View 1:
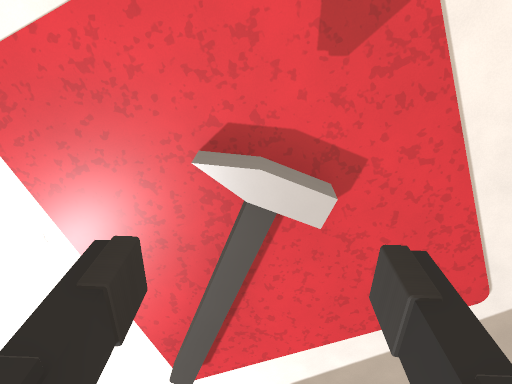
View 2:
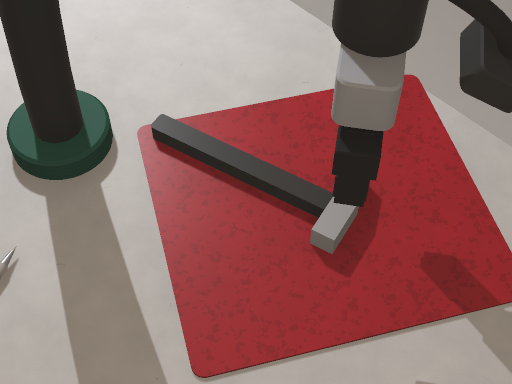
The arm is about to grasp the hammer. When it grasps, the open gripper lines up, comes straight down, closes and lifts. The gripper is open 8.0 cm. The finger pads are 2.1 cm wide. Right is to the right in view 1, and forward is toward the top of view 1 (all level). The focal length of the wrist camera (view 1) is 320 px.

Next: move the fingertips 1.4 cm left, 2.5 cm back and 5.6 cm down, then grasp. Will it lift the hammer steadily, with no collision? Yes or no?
No
